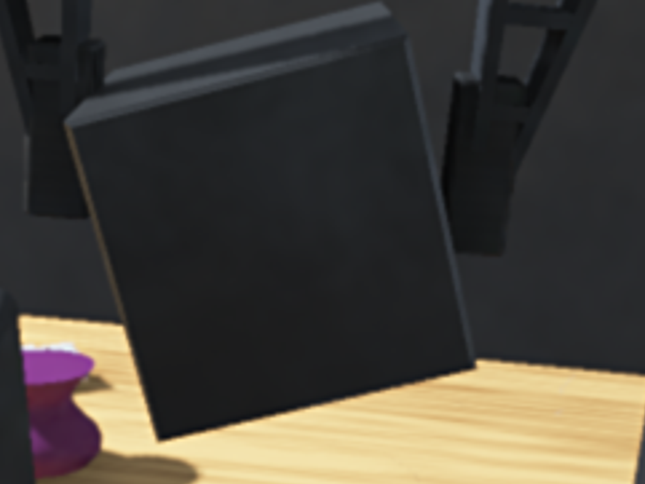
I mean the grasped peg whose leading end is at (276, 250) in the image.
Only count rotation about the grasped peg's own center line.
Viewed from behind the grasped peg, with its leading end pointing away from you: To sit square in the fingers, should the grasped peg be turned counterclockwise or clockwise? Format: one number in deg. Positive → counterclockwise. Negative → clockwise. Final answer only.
19
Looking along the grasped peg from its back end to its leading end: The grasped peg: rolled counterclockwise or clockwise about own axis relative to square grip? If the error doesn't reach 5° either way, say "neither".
clockwise
